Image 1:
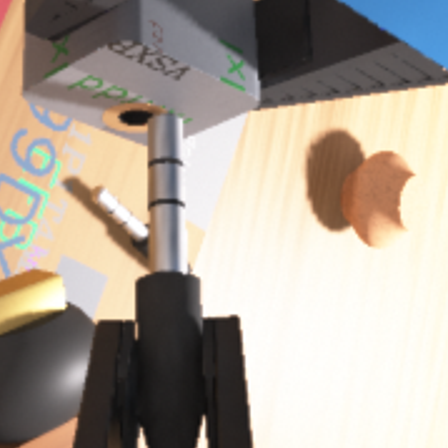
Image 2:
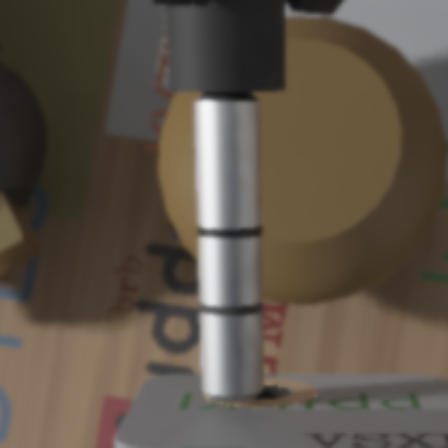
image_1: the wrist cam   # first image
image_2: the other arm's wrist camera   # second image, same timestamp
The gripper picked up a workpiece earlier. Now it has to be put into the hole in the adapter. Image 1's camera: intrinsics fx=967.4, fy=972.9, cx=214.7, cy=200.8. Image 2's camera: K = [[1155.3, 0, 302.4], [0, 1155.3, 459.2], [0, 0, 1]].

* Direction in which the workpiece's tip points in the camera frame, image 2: [0.00, 0.95, 0.31]
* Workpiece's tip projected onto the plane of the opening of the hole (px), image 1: [164, 114]
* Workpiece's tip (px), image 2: [233, 396]
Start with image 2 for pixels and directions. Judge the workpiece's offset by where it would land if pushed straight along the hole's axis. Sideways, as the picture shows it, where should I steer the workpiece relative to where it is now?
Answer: Further right
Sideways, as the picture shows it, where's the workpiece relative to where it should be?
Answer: Too far left
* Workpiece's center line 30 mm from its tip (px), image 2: [227, 91]
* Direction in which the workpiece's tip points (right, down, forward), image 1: [-0.04, -0.94, 0.35]
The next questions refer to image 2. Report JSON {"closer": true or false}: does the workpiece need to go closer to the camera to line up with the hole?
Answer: {"closer": false}
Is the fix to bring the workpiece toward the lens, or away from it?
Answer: Away from the lens, 4.4 mm.
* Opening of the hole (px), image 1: [136, 117]
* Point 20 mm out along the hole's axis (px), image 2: [258, 201]
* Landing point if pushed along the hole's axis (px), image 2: [233, 403]
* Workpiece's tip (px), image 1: [164, 117]
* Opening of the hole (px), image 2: [260, 392]
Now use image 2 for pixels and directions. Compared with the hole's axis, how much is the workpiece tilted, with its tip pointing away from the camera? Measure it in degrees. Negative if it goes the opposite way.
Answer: 0
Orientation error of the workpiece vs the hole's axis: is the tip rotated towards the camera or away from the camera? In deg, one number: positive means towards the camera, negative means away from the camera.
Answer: 0
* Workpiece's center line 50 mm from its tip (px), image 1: [171, 402]
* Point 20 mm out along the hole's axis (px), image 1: [137, 223]
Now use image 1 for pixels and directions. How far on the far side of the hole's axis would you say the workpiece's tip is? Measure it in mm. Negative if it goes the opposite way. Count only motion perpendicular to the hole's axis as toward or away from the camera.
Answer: -1.4
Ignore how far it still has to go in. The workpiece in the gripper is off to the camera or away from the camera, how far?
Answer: To the camera, 1.4 mm.
